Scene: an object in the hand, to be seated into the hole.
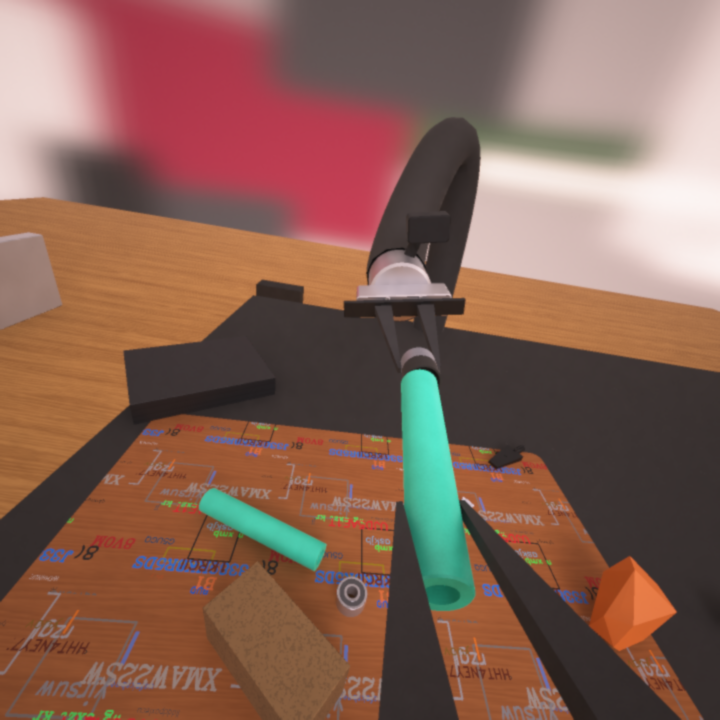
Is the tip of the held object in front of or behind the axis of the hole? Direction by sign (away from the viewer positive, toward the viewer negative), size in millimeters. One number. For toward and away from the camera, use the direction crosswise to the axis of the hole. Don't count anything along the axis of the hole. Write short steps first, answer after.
Leading end at (418, 384), hole at (422, 382)
Gap along the axis ≈ 13.2 mm
Pushed straight in, it lands at (416, 375)
Its miss has a component of 8.1 px toward the viewer
Scale that way ≈ 1.24 px/mm
Offset = 8.1 / 1.24 = 6.5 mm
Answer: -6.5
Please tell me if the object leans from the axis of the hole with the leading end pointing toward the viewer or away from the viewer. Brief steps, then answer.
If it were straight, the object would be seen about 31° from end-on
It's seen about 35° from end-on
Its rear end leans 35 - 31 = 4° away from the viewer, so its leading end points toward the viewer
Answer: toward
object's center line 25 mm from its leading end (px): (421, 408)
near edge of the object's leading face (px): (414, 370)
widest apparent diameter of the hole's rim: 34 px
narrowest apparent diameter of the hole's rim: 29 px
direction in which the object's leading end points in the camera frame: [0.08, -0.51, 0.86]
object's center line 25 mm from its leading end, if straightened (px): (424, 405)
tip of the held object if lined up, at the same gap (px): (425, 391)
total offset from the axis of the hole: 7.1 mm
